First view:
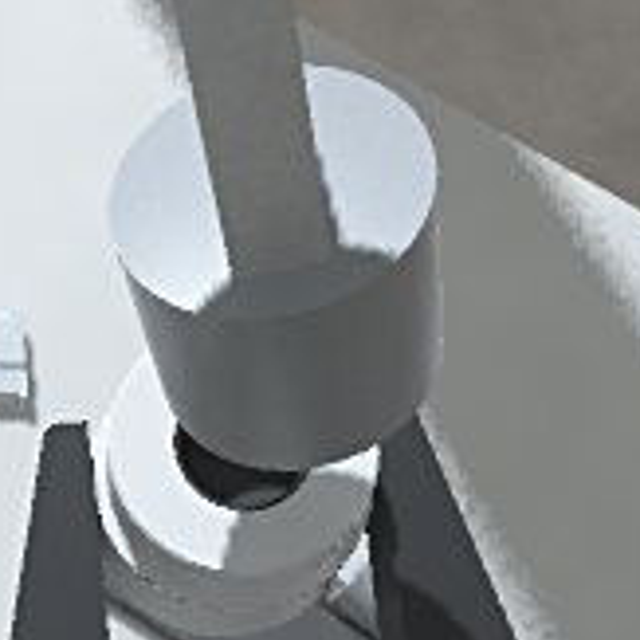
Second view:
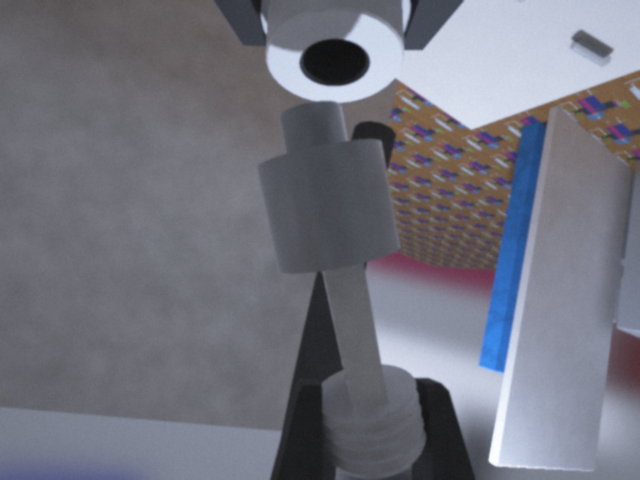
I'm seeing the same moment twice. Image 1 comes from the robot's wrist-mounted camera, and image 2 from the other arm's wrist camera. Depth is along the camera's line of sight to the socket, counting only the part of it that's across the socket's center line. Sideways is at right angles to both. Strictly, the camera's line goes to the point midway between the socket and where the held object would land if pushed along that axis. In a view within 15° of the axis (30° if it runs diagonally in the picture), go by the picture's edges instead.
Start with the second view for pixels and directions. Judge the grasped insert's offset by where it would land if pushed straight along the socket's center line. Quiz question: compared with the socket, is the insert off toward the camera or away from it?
Toward it
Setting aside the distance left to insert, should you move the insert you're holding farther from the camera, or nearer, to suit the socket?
Farther
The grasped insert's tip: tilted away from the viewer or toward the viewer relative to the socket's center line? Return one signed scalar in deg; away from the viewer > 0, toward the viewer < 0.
-16.6
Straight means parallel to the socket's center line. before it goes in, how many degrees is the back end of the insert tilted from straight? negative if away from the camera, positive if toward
-16.6°
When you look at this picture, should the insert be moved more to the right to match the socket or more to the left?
right
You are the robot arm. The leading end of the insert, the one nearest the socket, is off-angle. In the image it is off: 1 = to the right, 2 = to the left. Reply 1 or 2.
2
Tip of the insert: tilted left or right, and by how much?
Left by 12.3°
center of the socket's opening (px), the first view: (244, 443)
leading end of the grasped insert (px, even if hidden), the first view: (308, 407)
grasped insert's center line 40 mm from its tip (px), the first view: (248, 77)
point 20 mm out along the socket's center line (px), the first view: (269, 368)
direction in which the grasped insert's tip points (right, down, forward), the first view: [0.21, 0.44, 0.87]
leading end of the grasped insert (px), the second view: (309, 111)
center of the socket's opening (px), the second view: (334, 64)
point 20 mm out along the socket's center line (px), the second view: (333, 156)
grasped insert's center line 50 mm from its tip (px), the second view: (357, 353)
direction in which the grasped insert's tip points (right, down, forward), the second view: [-0.20, -0.98, -0.09]
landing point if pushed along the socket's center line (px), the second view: (310, 62)
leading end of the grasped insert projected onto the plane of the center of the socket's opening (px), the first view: (292, 444)
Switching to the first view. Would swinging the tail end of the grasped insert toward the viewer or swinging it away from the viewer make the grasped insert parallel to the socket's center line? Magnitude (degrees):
toward, 8.9°
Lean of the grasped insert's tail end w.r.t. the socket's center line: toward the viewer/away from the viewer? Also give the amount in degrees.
away, 8.9°
